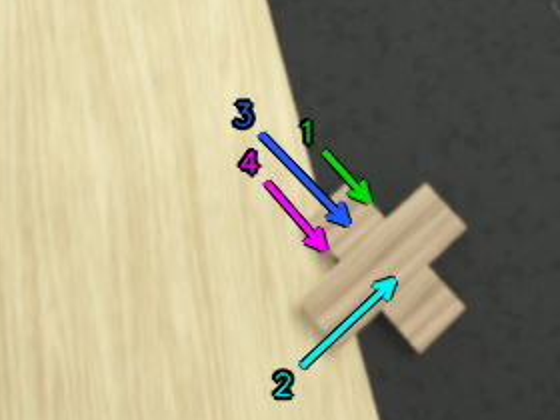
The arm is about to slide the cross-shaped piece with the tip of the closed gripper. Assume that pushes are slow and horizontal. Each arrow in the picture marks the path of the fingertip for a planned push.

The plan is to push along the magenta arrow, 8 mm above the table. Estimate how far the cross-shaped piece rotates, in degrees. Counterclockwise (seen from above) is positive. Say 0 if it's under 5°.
6
